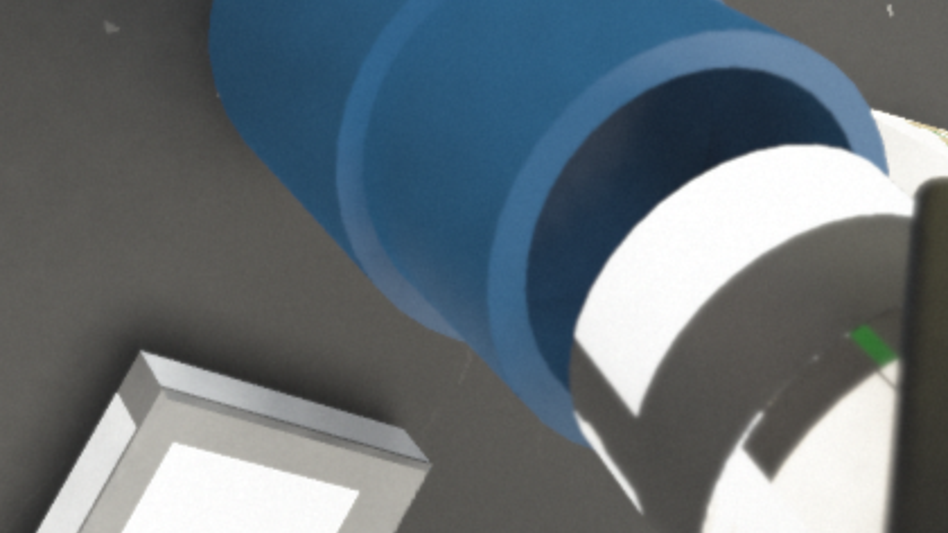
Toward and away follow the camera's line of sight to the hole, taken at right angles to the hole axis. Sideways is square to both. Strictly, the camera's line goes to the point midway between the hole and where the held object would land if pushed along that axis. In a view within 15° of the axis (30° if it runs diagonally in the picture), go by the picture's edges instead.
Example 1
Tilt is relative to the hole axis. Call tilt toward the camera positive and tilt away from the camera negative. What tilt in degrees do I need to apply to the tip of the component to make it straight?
-6°
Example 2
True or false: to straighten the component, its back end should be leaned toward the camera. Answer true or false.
true
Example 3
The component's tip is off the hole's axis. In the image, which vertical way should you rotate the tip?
Down
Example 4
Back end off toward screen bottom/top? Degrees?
Toward screen bottom, 7°
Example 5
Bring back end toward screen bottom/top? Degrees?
Toward screen top, 7°
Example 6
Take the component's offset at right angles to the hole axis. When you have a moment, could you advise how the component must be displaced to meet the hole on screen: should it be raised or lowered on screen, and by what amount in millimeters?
Raised, 2 mm
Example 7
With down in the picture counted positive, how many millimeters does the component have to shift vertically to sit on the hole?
-2 mm
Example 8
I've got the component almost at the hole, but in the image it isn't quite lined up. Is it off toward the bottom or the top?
bottom
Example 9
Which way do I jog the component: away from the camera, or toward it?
away
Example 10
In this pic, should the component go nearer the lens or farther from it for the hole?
Farther
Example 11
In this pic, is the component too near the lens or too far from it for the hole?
Too near
